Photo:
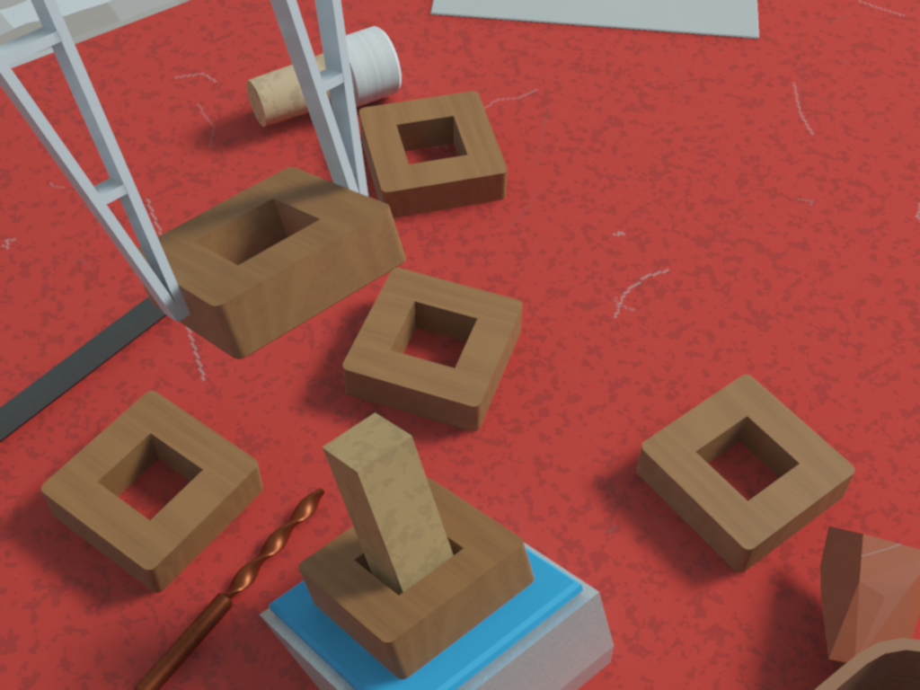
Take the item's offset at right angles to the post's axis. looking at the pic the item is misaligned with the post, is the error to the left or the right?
to the left
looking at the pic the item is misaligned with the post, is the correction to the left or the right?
to the right
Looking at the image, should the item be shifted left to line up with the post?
No
